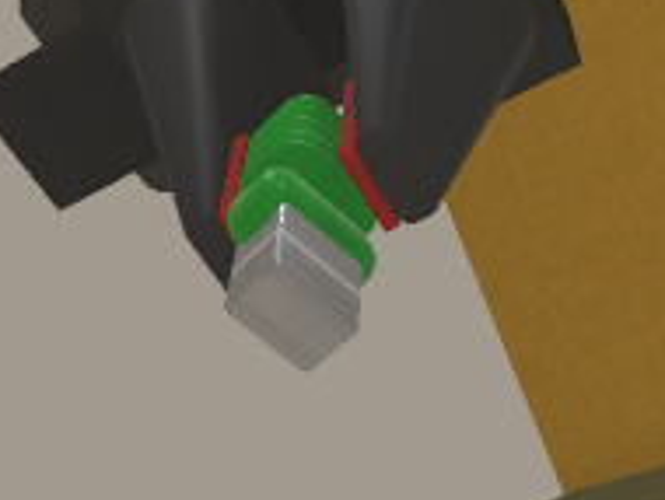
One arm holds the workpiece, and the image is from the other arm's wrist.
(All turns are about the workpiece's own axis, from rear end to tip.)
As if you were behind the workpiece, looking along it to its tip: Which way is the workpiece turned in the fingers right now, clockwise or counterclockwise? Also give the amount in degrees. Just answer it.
clockwise, 17°

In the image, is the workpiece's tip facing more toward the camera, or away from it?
toward
